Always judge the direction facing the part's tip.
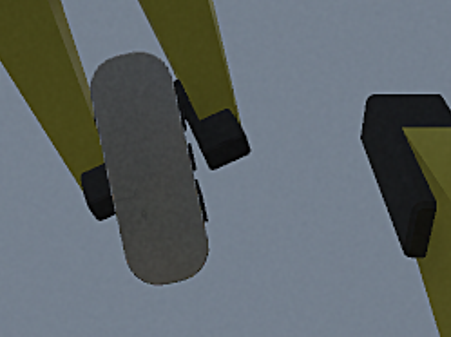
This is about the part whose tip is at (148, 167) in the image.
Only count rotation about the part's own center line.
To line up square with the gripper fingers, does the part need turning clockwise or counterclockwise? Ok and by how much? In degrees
12 degrees counterclockwise
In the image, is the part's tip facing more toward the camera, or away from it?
Toward
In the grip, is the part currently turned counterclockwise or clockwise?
Clockwise
